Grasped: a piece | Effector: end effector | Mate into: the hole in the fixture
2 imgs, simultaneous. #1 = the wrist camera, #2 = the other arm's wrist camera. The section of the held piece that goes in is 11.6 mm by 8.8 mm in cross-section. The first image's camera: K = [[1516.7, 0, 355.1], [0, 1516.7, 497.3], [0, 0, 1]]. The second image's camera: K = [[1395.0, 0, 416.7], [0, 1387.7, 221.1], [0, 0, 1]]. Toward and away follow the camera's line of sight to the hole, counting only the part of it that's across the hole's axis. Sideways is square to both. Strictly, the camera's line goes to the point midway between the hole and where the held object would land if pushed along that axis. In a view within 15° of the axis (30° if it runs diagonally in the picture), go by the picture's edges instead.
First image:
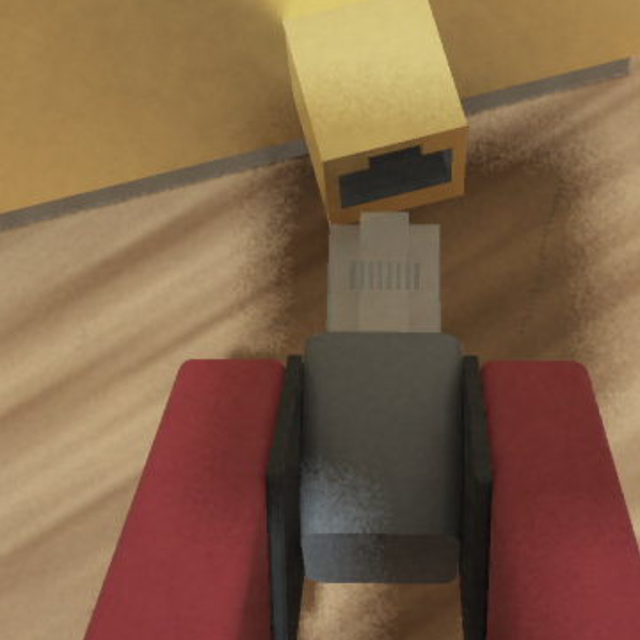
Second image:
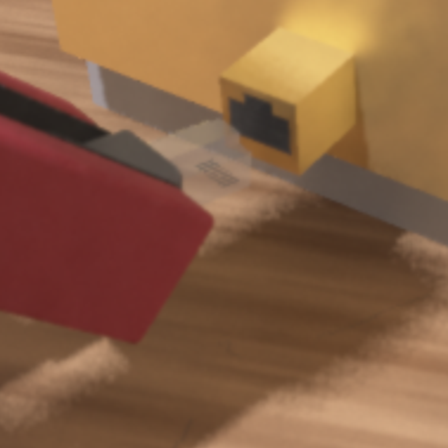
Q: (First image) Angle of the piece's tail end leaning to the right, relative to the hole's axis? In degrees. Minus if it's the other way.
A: -14
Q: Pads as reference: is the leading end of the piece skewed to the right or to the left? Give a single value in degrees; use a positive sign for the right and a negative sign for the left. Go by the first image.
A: 0
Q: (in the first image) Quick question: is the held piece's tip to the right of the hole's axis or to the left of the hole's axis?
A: Left
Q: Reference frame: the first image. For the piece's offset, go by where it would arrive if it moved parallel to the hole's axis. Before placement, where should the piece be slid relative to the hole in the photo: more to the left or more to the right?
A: It should be slid more to the right.
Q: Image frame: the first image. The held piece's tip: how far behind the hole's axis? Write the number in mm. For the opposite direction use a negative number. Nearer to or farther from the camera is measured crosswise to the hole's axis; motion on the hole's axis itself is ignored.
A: 2.9
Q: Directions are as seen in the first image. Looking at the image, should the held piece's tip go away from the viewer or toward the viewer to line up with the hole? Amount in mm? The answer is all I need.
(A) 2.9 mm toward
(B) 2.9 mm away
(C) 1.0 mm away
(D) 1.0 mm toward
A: A
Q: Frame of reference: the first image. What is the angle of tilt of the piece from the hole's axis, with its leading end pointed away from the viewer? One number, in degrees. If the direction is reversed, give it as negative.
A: 9
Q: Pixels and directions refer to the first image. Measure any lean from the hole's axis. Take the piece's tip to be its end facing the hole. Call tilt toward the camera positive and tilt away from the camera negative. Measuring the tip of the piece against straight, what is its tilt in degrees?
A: -9°
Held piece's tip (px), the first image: x=384, y=241
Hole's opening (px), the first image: x=396, y=178
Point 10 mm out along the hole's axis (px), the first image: x=420, y=261
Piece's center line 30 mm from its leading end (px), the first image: x=381, y=495
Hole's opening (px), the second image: x=259, y=126
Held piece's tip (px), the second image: x=229, y=152
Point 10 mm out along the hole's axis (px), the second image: x=222, y=157
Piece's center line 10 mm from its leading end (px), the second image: x=179, y=171
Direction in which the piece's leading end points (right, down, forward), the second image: [0.71, -0.34, 0.61]
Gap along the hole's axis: 5.1 mm
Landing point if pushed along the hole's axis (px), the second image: x=247, y=136
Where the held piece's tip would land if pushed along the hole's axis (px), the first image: x=372, y=199
